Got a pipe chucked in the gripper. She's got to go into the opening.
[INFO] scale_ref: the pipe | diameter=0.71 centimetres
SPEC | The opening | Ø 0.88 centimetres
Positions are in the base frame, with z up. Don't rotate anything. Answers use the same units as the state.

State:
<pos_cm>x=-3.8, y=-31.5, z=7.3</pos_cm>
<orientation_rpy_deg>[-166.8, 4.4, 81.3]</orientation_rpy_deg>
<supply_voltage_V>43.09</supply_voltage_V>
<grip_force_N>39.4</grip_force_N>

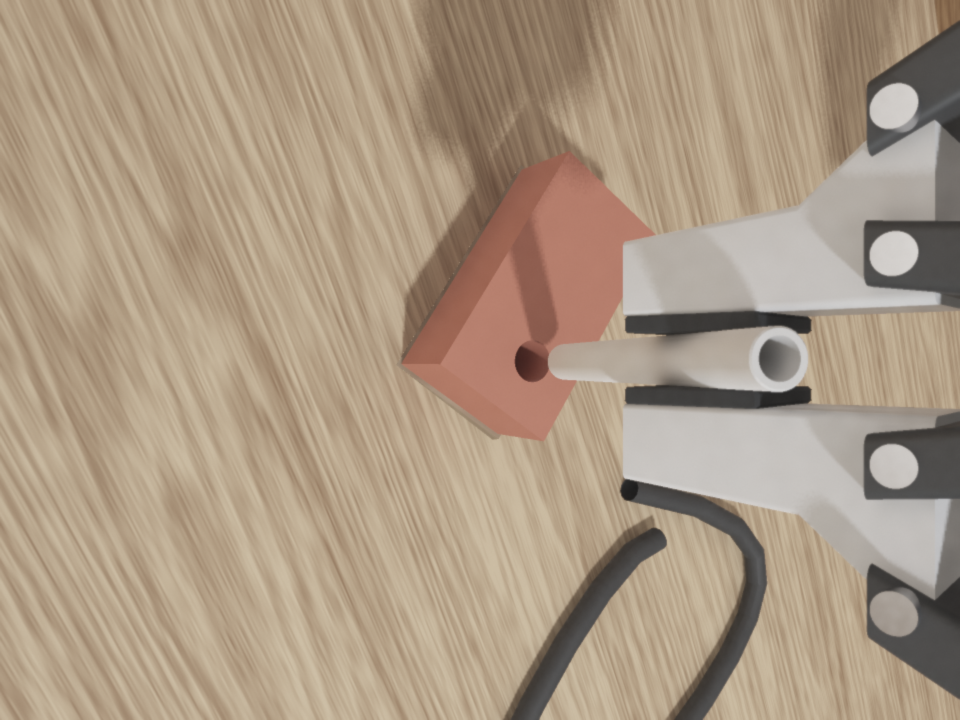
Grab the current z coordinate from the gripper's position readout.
7.3
